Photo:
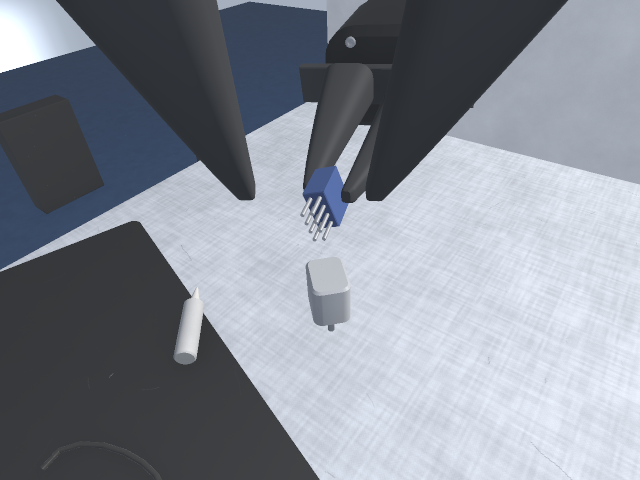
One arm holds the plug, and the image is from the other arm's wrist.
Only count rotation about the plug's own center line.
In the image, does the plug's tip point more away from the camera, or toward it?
toward
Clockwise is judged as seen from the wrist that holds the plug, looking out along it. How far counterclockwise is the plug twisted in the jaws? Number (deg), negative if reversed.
-15.1
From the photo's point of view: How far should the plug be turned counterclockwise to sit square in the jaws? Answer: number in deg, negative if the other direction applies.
-15.1
